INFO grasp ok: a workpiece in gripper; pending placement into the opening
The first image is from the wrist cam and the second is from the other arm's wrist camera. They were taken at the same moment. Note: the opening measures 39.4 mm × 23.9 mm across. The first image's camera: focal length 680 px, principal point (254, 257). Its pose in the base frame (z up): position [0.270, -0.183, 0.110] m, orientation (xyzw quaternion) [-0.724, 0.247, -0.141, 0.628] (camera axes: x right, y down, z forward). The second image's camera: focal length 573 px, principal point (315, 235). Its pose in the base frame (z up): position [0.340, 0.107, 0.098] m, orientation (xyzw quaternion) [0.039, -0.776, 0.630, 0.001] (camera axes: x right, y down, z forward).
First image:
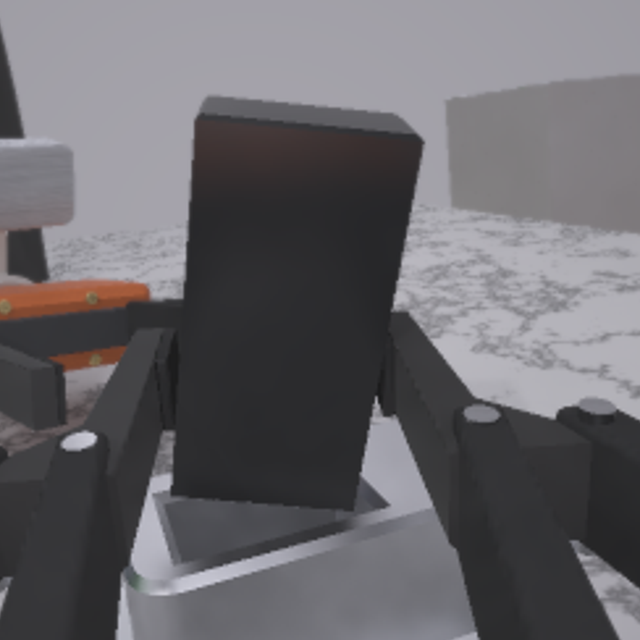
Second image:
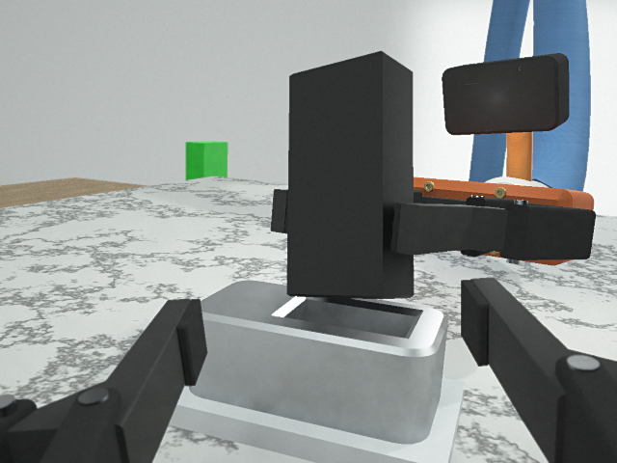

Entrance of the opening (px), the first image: (264, 499)
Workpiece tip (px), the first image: (261, 472)
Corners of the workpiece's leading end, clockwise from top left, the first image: (184, 438), (337, 451), (348, 511), (175, 497)
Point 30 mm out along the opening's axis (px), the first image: (249, 361)
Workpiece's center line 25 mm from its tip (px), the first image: (274, 368)
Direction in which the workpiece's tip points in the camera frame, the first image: [-0.10, 0.92, 0.37]
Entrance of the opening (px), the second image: (350, 312)
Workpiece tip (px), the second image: (349, 297)
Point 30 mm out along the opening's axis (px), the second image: (356, 221)
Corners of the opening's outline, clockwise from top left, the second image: (279, 314), (306, 293), (416, 311), (403, 335)
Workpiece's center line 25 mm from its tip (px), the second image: (349, 219)
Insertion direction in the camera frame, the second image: [-0.05, 0.98, 0.21]
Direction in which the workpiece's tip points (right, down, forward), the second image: [-0.01, 1.00, -0.08]
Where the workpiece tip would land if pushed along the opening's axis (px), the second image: (348, 313)
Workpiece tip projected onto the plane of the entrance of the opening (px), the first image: (264, 496)
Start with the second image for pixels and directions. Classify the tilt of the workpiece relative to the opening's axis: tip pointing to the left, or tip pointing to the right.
Right
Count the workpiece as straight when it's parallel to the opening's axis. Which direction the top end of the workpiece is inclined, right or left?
It is inclined to the left.
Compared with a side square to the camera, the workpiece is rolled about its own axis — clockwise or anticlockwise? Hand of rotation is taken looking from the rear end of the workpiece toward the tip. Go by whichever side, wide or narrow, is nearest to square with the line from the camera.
Clockwise
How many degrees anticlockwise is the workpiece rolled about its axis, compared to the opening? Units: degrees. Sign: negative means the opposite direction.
-17
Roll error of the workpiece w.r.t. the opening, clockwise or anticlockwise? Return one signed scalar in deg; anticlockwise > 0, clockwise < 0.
-17
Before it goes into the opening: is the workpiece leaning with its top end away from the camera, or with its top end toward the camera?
away
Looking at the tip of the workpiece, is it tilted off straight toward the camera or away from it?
Toward
